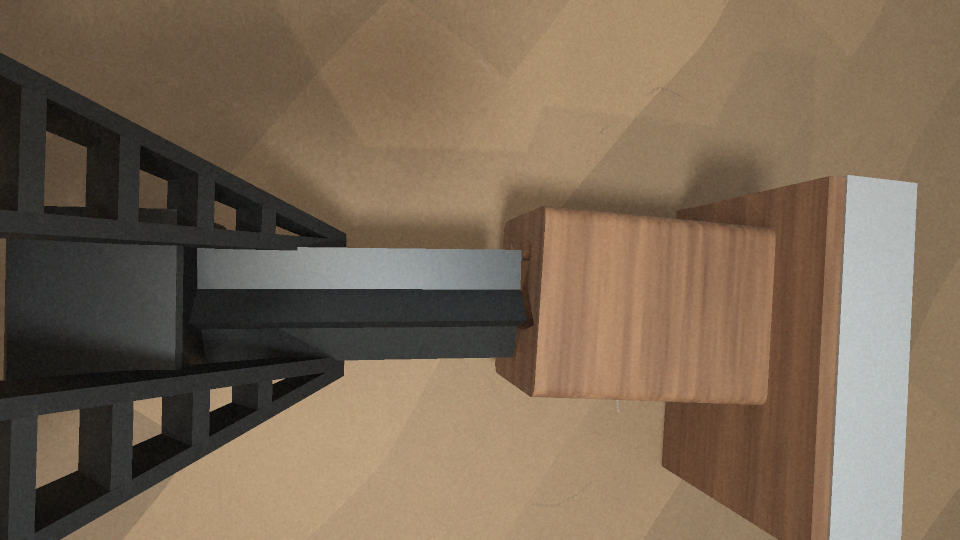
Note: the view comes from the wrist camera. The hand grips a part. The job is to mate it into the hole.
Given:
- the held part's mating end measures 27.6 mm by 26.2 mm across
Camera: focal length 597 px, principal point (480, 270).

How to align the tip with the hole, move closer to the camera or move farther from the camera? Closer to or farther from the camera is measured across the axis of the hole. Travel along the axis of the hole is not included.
Farther
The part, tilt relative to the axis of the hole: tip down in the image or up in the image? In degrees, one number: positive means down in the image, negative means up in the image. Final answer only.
-4
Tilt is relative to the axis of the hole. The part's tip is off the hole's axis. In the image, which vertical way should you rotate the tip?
Down
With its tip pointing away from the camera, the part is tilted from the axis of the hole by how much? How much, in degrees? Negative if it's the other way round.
-1
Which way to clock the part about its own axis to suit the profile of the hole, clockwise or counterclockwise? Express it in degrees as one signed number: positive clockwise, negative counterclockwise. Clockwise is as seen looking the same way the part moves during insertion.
0
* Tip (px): (513, 298)
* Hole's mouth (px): (517, 298)
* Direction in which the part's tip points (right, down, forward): [0.99, 0.01, 0.17]
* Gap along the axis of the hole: 2.5 mm
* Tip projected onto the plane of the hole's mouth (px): (522, 299)
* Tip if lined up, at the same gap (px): (507, 297)
